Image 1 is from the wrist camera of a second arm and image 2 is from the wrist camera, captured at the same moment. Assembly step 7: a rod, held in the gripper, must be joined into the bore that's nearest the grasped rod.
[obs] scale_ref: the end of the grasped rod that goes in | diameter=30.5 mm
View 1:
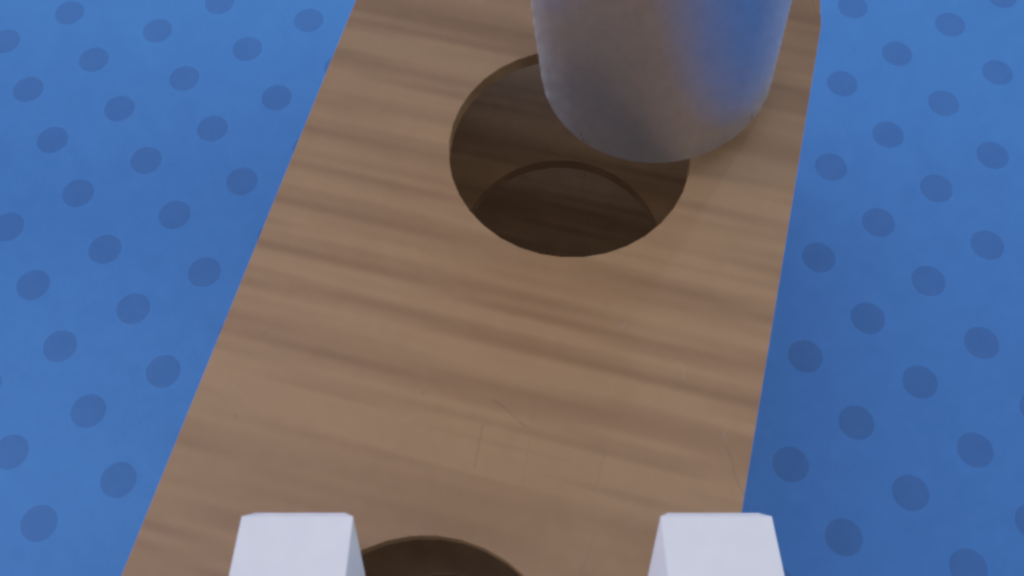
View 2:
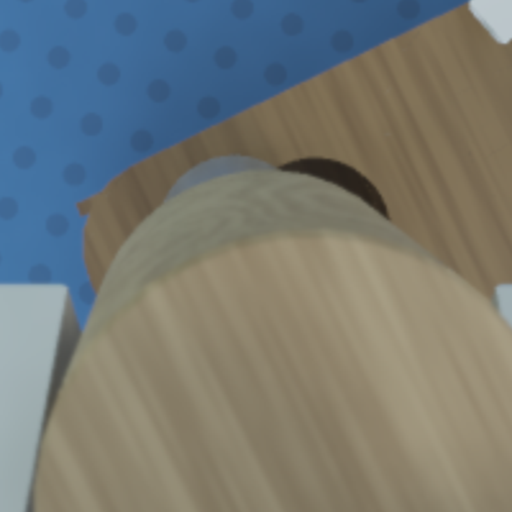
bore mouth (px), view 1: [569, 148]
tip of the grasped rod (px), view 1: [655, 61]
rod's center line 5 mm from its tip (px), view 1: [656, 38]
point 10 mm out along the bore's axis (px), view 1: [572, 104]
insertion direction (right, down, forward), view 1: [0.01, 0.41, 0.91]
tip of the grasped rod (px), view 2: [233, 230]
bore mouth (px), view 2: [315, 234]
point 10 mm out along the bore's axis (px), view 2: [317, 241]
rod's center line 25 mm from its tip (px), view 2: [241, 257]
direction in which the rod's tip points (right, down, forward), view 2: [-0.10, -0.01, 0.99]
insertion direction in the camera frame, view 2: [0.00, 0.03, 1.00]
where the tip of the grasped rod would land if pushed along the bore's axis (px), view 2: [234, 228]
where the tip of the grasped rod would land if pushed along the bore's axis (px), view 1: [653, 72]

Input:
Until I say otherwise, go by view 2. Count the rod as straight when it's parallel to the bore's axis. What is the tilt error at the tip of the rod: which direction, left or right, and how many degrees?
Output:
Left, 6°

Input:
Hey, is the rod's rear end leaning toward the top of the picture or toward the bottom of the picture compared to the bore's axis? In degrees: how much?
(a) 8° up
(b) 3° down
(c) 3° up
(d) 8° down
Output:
b

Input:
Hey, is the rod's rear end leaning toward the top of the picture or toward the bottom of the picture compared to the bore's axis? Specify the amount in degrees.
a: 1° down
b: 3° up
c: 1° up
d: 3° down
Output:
d

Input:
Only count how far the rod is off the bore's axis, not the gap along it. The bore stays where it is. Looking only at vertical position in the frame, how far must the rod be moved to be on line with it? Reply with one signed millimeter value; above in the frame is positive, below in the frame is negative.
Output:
-1.1 mm

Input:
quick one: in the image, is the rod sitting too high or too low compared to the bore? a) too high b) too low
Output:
a

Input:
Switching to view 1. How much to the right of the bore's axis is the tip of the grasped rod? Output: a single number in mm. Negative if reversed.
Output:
9.5

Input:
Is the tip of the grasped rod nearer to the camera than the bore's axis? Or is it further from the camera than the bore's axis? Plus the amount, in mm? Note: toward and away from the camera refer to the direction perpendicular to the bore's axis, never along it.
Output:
13.6 mm further
